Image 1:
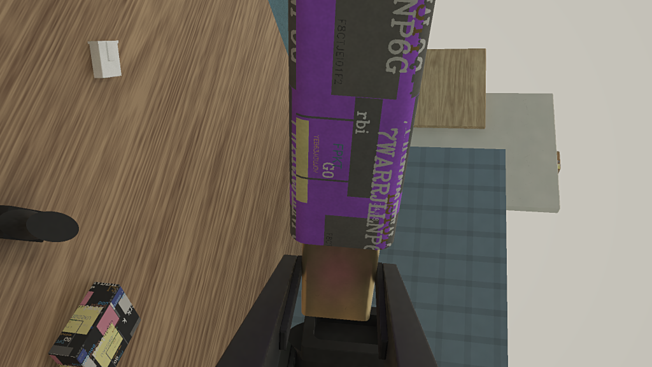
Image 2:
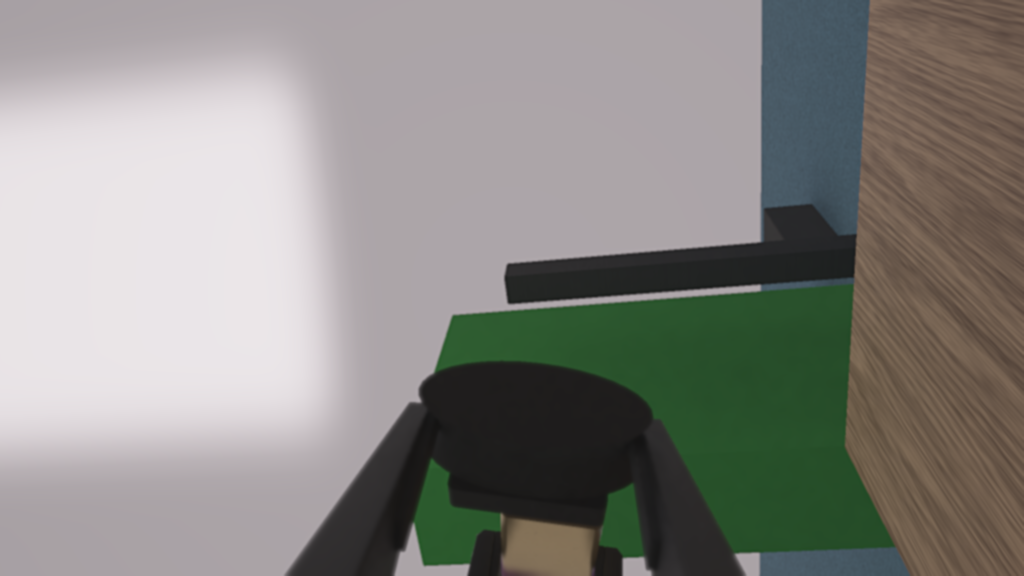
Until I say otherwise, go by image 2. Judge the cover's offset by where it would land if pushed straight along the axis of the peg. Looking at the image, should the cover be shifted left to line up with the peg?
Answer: No

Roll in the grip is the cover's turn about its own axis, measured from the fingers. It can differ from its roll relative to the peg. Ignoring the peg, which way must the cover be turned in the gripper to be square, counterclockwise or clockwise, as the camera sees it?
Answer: It must be turned counterclockwise in the gripper.

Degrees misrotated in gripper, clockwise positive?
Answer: +4°

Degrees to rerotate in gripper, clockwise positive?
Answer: -4°
